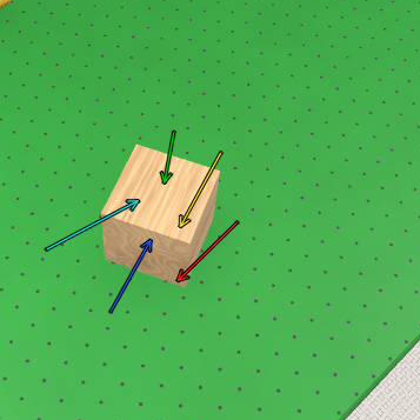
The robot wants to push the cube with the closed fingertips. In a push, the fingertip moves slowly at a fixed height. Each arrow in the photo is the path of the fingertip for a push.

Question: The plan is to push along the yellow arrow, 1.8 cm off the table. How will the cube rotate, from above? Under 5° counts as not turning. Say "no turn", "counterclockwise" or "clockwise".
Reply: clockwise
